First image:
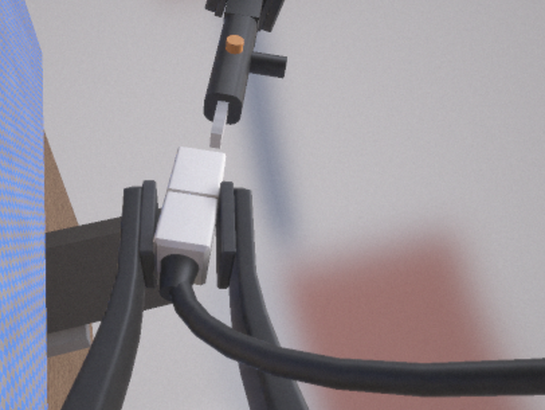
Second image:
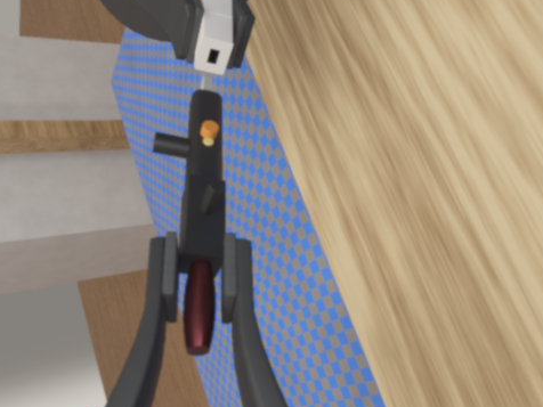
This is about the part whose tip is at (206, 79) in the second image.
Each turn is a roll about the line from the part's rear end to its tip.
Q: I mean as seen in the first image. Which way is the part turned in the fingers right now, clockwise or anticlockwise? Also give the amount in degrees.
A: Anticlockwise, 12 deg
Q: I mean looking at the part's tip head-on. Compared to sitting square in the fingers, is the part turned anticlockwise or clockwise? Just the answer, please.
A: Anticlockwise
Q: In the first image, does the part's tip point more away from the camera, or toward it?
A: Toward
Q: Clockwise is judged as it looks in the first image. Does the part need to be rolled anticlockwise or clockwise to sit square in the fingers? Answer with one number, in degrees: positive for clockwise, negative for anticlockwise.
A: 12
